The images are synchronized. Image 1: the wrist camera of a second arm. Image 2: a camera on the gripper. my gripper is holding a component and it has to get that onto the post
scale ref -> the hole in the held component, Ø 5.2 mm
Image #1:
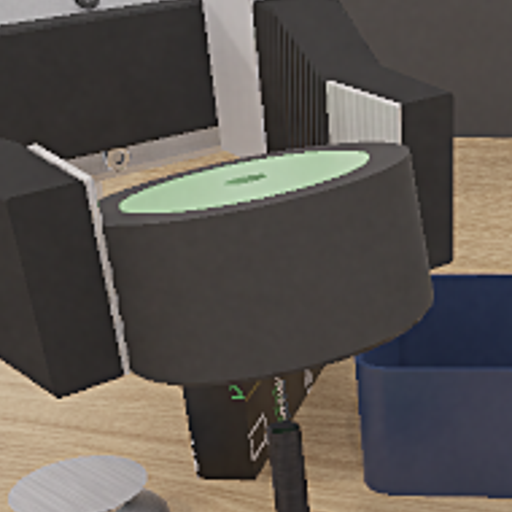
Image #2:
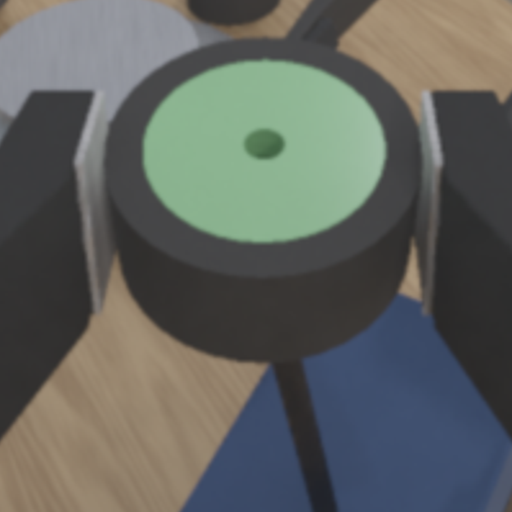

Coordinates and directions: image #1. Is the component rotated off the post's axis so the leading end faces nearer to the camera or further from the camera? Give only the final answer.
further
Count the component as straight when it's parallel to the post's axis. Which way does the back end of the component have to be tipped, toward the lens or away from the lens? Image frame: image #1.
Away from the lens
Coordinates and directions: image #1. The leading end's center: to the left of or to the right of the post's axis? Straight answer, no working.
right
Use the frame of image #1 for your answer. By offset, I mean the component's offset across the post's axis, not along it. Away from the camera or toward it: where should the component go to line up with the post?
Away from it
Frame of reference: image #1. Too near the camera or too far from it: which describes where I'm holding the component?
Too near the camera.
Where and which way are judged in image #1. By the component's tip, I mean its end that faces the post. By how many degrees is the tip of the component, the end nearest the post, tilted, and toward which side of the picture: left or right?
7° to the right
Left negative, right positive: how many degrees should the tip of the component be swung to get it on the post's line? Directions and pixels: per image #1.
-7°
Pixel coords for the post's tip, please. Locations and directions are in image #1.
x=282, y=424
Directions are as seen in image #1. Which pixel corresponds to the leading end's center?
x=280, y=327
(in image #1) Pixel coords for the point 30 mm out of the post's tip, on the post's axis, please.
x=255, y=192
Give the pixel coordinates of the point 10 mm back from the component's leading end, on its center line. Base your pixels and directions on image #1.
x=262, y=250
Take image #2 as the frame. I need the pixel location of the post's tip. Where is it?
x=274, y=314
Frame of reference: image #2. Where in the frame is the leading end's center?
x=265, y=236
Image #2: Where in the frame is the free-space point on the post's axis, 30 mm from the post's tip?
x=239, y=179
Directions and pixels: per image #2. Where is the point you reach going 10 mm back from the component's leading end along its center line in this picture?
x=264, y=188
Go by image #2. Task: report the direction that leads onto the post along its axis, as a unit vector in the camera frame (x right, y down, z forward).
[0.12, 0.73, 0.67]
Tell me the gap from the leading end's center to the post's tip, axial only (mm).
13.6
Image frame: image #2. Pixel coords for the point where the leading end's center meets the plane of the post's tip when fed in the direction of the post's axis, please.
x=279, y=293
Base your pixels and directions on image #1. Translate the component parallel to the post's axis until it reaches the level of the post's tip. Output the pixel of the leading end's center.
x=292, y=430
